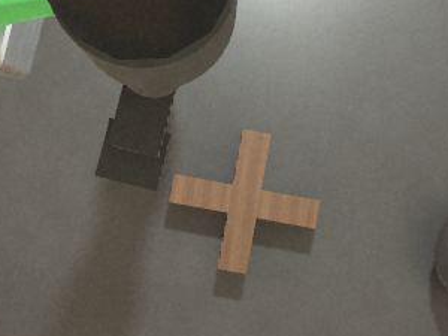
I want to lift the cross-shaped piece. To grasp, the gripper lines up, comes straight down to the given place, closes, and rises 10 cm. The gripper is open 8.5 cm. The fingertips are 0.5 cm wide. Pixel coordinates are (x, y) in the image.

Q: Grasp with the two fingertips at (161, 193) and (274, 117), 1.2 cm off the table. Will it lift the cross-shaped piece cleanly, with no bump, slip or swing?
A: No.
